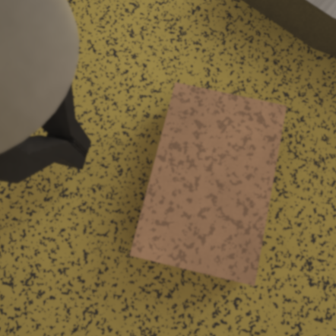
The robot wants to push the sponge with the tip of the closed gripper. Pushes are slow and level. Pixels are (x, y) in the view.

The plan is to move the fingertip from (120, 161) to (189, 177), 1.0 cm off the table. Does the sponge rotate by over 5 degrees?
No.
